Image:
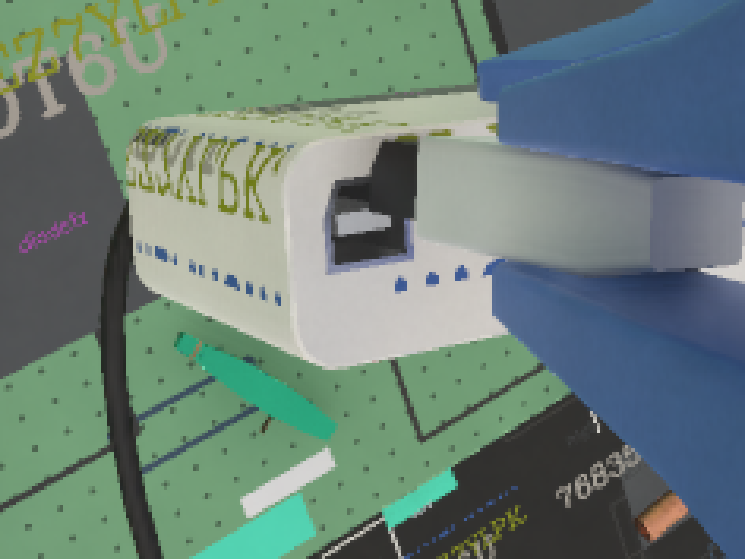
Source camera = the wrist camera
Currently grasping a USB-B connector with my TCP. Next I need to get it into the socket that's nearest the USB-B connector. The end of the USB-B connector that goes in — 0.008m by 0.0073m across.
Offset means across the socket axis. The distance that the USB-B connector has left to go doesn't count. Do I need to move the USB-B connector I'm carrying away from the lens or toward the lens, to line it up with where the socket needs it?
I need to move it toward the lens.
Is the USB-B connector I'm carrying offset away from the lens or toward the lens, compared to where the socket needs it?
It's offset away from the lens.
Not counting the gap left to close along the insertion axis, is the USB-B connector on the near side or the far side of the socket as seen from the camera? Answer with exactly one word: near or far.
far
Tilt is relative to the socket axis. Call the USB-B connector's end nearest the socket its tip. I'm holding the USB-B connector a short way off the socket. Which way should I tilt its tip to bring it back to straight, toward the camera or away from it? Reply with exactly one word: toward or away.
away
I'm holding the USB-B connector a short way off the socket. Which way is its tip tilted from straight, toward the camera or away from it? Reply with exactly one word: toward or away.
toward
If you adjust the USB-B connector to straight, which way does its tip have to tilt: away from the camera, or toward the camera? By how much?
Away from the camera, 5 degrees
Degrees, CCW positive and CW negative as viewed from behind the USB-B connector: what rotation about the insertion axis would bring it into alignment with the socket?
6°
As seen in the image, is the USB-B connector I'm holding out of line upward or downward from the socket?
upward
